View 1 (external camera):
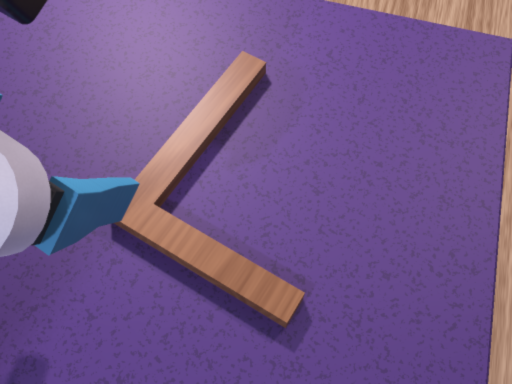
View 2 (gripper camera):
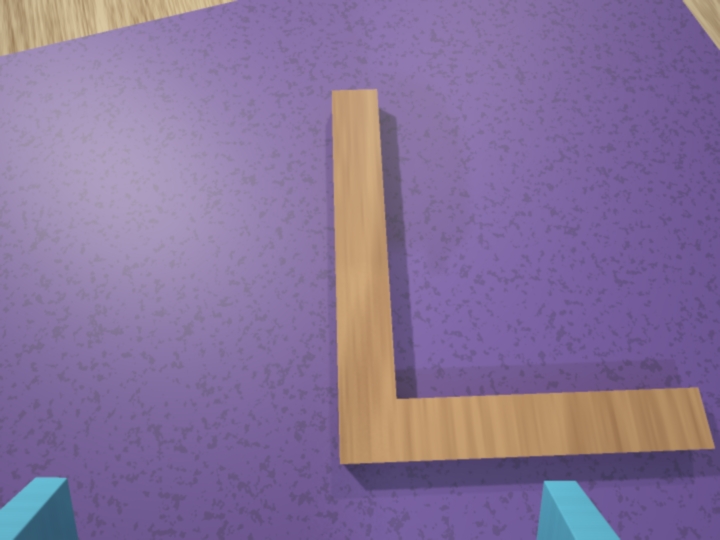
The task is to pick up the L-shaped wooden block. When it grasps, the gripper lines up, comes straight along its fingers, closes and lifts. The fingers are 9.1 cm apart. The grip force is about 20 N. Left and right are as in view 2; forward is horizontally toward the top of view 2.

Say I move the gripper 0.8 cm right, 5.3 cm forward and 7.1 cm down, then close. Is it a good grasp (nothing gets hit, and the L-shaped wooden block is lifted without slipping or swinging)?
No

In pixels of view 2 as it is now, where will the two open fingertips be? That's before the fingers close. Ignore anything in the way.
[232, 336] and [474, 337]

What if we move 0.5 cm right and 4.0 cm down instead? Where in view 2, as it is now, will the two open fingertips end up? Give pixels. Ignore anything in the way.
[174, 501] and [504, 504]

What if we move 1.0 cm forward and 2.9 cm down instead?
[145, 463] and [494, 466]
